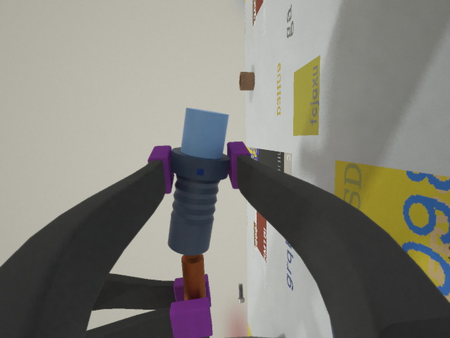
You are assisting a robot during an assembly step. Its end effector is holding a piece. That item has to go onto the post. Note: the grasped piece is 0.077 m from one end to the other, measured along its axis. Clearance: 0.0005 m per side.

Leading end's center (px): (188,244)
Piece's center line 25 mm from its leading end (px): (194,204)
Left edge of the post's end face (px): (184,255)
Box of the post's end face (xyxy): [184, 250, 200, 258]
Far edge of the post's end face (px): (191,250)
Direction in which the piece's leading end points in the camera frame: [-0.16, 0.96, 0.22]
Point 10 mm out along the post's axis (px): (191,238)
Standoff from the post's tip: 7.3 mm
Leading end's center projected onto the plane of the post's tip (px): (189,255)
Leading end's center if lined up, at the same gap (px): (191,243)
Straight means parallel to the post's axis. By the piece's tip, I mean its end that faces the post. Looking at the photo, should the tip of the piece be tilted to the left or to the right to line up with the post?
To the right.
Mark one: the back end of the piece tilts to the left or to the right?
right
